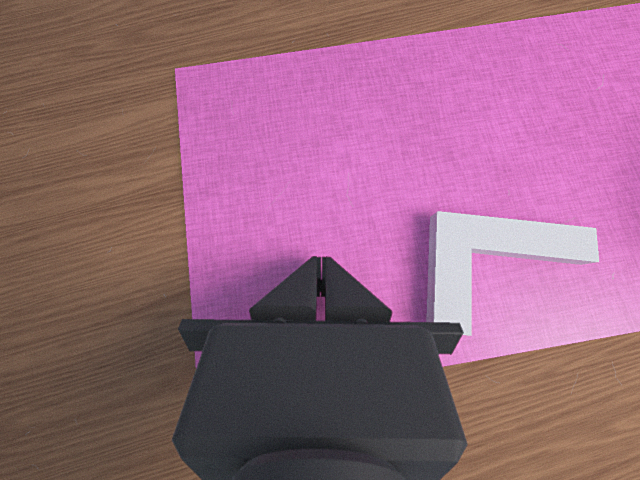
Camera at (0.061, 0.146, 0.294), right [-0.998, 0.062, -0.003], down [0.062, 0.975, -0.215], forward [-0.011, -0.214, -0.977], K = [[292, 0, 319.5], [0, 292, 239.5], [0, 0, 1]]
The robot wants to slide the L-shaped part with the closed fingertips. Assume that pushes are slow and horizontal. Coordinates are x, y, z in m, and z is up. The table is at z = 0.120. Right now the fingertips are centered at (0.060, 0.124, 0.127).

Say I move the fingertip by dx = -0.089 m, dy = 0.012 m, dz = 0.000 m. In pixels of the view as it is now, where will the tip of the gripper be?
(478, 277)

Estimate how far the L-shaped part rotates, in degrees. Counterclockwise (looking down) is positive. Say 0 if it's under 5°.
37

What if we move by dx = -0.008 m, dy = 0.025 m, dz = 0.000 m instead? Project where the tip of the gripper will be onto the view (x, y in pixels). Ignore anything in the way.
(338, 310)

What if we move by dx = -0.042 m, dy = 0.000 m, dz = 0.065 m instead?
(439, 235)
